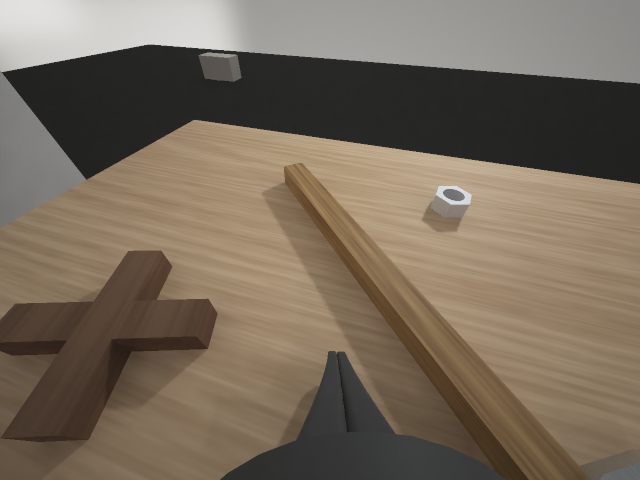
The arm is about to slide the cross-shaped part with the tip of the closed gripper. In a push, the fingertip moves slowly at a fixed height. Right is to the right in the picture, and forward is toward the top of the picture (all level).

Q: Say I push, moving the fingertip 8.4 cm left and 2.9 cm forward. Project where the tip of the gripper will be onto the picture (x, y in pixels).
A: (181, 300)

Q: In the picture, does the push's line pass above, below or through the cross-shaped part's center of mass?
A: Above it

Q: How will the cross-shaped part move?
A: It slides, and turns counterclockwise by about 5° (seen from above).

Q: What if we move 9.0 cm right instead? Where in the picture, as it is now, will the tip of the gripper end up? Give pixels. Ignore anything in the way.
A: (525, 359)
